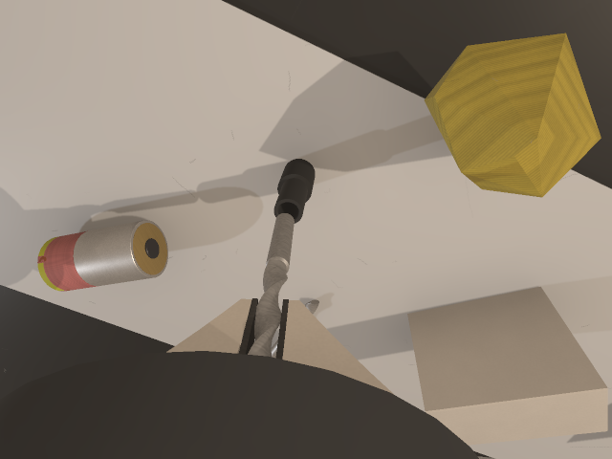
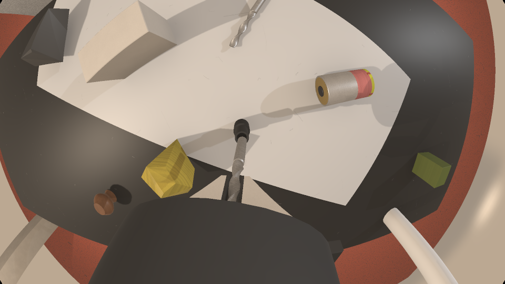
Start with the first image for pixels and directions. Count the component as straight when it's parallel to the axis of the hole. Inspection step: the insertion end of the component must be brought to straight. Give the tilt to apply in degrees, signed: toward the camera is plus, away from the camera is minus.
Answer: 7°
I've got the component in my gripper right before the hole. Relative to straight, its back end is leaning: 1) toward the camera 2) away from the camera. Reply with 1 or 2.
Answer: 1
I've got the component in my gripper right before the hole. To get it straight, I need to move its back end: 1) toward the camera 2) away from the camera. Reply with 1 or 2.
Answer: 2
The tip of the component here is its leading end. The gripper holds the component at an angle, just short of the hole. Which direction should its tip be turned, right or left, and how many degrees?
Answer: Right, 3 degrees
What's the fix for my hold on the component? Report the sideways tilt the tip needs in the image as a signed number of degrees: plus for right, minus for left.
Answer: 3°
